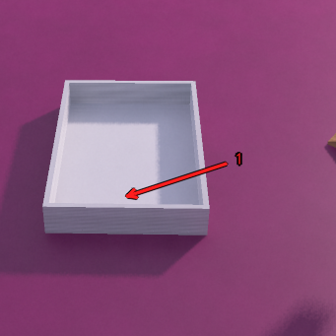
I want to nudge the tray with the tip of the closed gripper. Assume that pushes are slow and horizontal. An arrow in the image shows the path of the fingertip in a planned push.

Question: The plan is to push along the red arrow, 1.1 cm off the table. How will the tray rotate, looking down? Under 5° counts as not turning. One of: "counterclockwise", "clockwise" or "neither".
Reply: clockwise
